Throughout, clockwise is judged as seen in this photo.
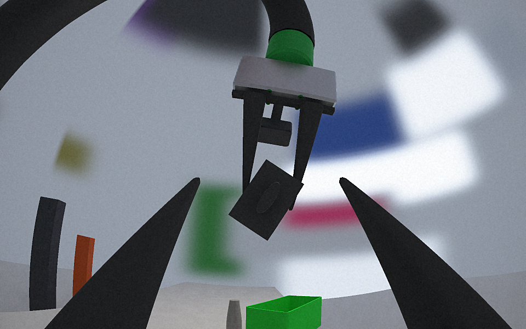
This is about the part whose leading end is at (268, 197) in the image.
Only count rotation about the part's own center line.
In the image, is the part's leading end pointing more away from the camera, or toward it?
toward
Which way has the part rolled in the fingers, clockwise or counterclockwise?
clockwise
